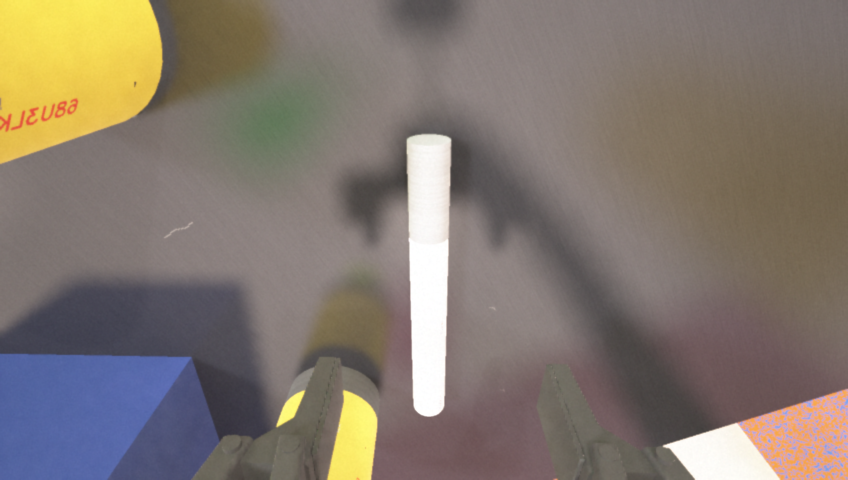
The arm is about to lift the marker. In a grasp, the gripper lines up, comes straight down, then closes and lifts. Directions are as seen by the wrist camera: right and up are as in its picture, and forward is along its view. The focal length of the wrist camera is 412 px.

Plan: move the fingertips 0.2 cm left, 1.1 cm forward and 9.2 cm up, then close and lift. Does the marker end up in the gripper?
Yes
